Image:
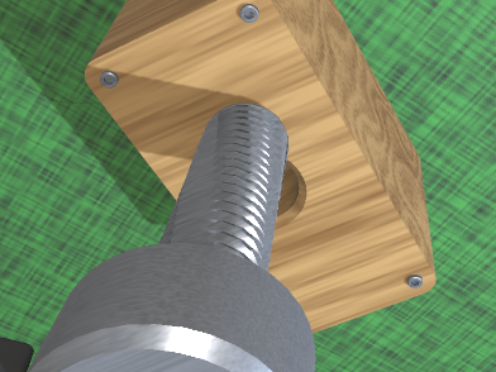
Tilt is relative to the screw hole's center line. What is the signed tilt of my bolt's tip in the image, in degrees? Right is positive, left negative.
2°
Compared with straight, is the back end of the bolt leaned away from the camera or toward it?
Toward the camera
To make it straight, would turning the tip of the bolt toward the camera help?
Yes
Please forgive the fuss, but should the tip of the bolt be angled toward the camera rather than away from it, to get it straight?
Yes
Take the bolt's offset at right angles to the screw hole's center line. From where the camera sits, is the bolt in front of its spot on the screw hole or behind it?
in front
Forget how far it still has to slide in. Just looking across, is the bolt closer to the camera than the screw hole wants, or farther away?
closer
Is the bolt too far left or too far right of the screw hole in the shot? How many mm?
Left, 4 mm
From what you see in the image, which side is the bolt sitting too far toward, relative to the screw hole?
The left
